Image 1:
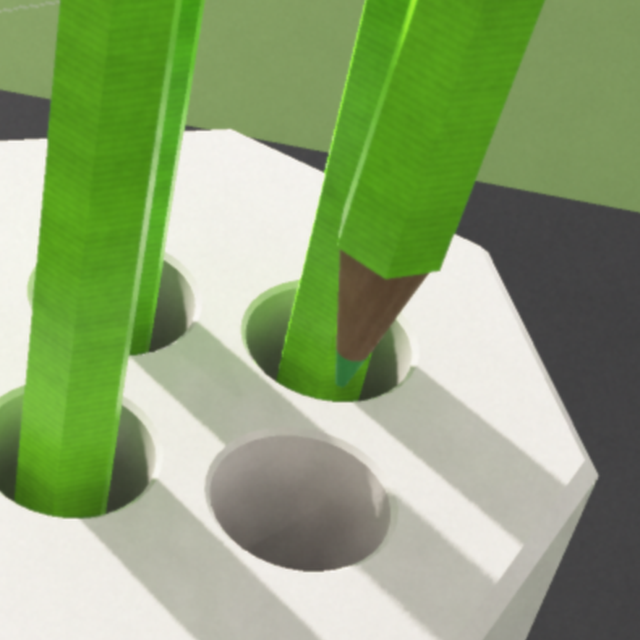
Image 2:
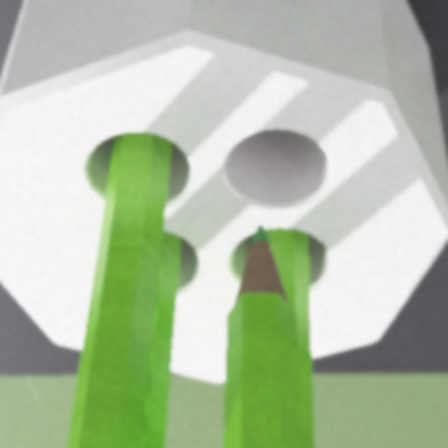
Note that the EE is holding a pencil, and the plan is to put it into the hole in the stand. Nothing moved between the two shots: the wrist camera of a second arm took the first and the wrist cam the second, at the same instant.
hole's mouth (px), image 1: (301, 497)
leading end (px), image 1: (340, 382)
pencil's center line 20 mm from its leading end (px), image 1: (411, 182)
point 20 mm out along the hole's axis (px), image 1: (350, 314)
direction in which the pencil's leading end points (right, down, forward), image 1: [-0.10, 0.65, 0.75]
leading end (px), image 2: (260, 226)
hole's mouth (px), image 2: (277, 170)
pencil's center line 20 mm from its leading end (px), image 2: (261, 348)
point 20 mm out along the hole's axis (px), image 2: (277, 284)
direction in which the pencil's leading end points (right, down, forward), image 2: [0.02, -0.58, 0.82]
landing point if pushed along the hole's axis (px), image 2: (261, 166)
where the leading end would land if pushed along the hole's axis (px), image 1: (314, 480)

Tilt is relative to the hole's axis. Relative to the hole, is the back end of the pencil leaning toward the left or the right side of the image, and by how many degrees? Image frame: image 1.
Toward the right side, 3 degrees

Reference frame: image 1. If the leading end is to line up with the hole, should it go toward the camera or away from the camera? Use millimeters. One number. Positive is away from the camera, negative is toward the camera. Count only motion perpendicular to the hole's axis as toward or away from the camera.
-2

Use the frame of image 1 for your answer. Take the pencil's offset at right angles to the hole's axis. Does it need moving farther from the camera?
No.

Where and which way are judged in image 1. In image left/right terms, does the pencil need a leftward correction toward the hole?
Yes

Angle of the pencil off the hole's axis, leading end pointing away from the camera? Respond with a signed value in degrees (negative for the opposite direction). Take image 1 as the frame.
1
